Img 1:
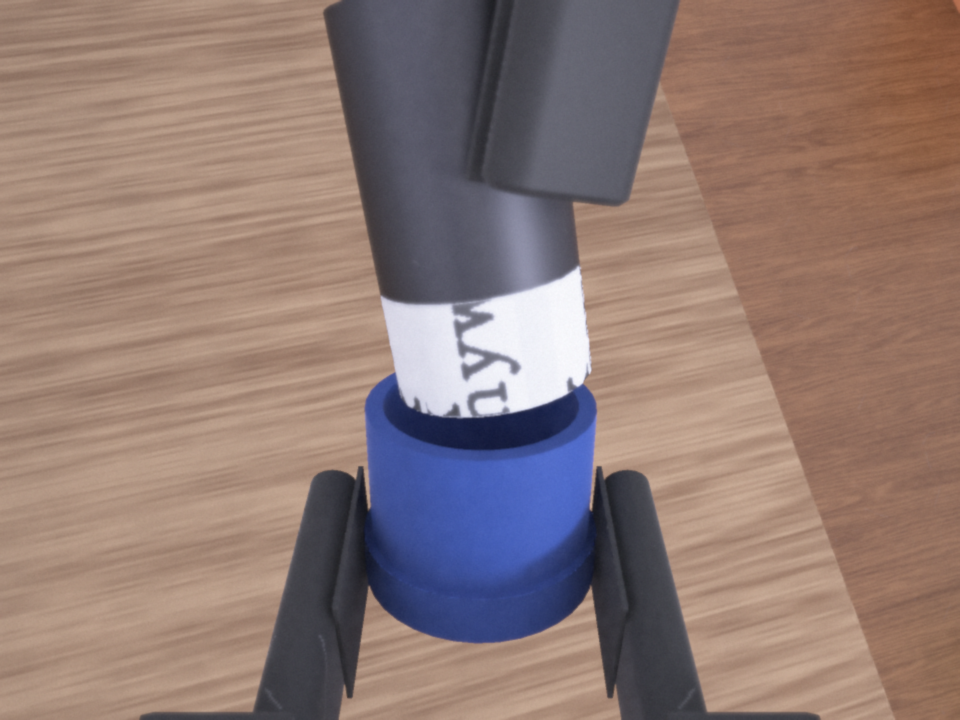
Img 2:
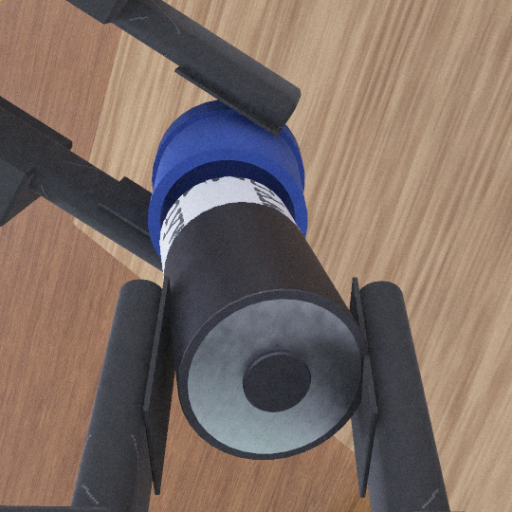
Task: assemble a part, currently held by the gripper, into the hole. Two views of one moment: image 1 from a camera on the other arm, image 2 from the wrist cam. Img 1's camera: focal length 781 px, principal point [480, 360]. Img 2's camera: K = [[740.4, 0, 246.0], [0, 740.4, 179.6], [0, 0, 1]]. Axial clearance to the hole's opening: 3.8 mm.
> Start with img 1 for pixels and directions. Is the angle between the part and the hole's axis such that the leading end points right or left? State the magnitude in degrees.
Right, 9°
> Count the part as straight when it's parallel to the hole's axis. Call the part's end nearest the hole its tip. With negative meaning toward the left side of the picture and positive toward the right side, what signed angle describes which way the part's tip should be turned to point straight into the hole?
-9°
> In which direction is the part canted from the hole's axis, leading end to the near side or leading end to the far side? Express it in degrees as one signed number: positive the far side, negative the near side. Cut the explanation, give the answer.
-4
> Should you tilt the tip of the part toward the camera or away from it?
away
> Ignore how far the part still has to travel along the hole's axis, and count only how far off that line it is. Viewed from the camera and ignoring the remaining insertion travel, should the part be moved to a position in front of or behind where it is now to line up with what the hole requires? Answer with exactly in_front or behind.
in_front
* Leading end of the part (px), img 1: [495, 377]
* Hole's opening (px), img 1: [480, 401]
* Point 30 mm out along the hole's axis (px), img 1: [481, 230]
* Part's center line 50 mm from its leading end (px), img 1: [447, 71]
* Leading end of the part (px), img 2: [227, 240]
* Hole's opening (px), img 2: [227, 222]
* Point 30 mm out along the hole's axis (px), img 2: [226, 287]
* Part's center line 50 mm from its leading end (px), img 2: [264, 345]
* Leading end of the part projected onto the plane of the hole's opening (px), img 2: [227, 233]
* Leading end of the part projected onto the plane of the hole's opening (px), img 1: [495, 397]
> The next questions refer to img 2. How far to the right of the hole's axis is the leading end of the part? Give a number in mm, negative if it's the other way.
-0.1
